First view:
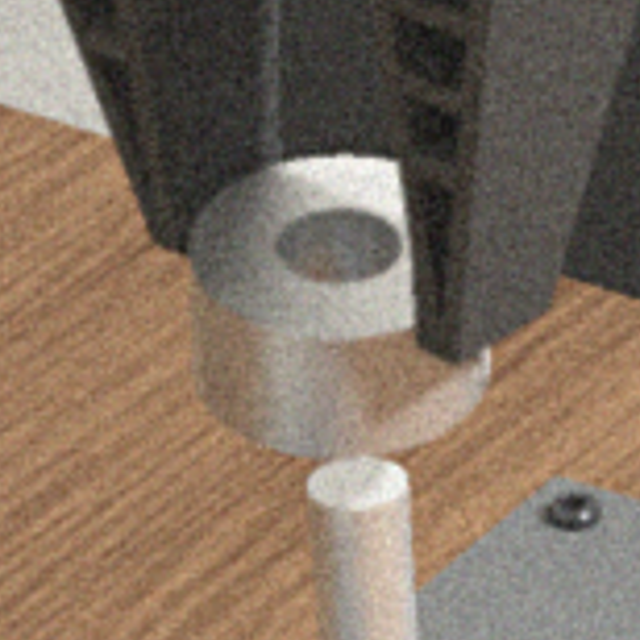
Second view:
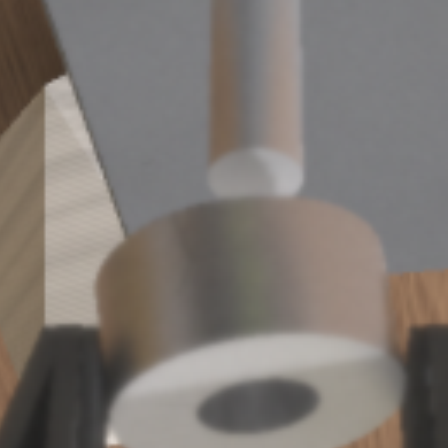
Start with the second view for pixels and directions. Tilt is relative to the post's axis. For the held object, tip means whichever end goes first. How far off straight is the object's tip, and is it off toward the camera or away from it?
4°, toward the camera
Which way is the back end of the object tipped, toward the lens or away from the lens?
Away from the lens
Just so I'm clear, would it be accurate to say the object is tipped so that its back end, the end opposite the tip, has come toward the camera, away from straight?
No
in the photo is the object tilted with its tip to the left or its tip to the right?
left
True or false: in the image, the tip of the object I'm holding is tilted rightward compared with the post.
False
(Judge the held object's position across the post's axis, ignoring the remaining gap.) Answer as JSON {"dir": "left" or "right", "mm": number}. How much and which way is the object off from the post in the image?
{"dir": "left", "mm": 1.2}
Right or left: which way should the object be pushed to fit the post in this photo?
It should be pushed to the right.
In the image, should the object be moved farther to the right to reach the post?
Yes
